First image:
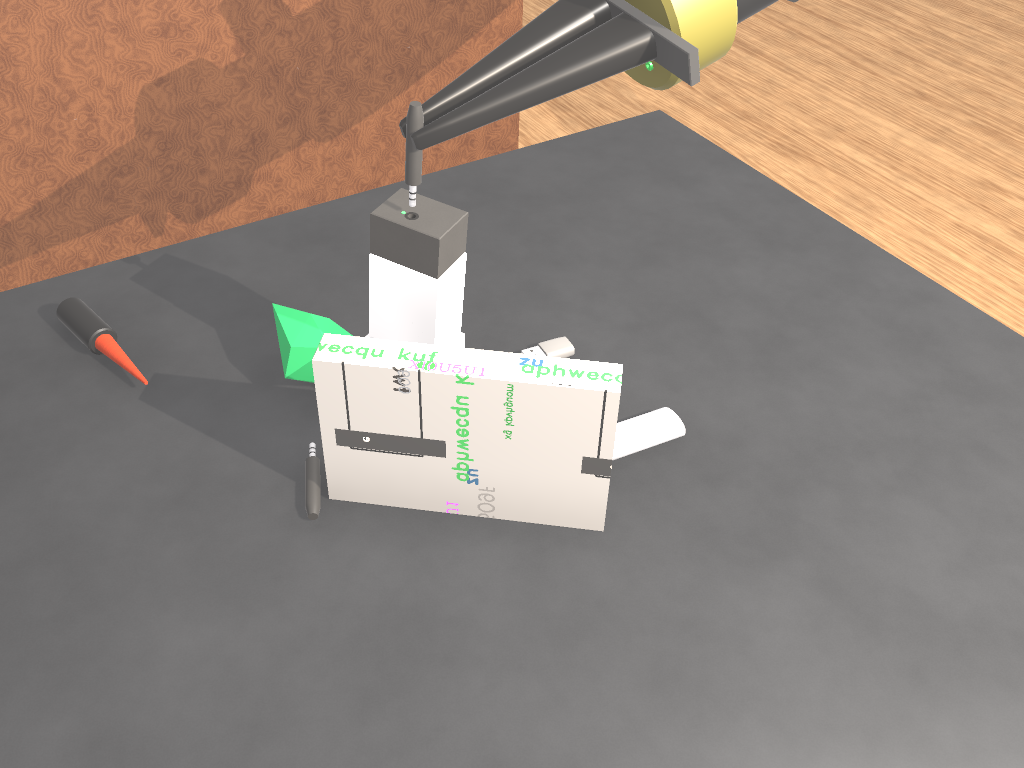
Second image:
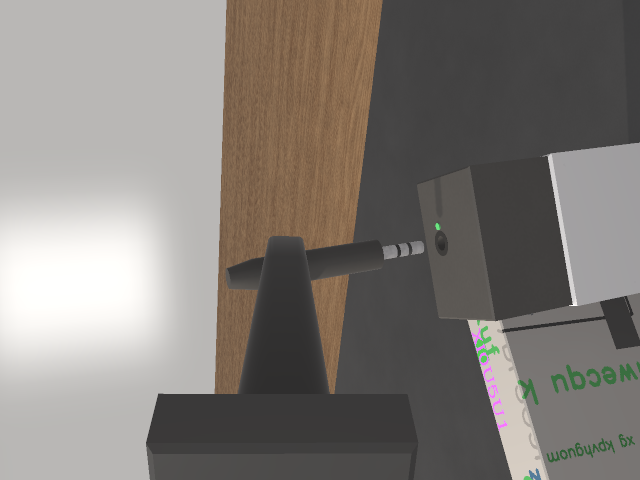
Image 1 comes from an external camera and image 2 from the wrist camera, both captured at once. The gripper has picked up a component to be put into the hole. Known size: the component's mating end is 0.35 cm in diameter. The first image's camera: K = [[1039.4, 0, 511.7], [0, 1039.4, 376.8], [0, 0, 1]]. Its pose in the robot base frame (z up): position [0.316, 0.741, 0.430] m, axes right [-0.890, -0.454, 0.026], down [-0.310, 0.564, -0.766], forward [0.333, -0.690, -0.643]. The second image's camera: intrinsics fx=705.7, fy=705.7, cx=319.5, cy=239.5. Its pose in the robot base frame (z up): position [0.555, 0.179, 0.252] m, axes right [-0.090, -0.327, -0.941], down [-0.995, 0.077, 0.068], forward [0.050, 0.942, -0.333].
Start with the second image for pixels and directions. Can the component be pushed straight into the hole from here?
Yes. It's lined up and straight, so push it straight in.
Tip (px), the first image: [412, 205]
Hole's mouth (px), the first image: [411, 216]
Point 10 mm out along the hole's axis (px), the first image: [412, 199]
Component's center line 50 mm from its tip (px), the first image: [415, 115]
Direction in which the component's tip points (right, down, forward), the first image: [-0.09, 0.74, 0.67]
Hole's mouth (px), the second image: [441, 243]
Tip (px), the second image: [422, 246]
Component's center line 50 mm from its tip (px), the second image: [250, 275]
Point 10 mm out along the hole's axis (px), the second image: [410, 248]
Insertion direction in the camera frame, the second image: [0.93, -0.14, 0.34]
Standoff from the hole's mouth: 0.0061 m
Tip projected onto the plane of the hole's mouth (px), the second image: [441, 243]
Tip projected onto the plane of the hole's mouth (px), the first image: [411, 216]
